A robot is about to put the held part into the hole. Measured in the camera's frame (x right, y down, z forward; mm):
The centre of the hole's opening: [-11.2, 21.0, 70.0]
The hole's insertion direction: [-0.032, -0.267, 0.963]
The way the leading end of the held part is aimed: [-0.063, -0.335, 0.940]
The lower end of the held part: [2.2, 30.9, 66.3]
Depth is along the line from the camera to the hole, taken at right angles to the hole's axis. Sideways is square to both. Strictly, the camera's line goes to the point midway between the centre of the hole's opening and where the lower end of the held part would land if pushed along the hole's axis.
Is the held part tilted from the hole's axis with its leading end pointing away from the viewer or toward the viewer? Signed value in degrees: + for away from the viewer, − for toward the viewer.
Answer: -4

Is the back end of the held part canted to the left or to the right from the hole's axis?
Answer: right

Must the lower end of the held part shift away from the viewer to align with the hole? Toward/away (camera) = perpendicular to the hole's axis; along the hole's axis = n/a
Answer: no

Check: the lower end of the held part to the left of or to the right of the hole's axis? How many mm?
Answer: right, 13.7 mm
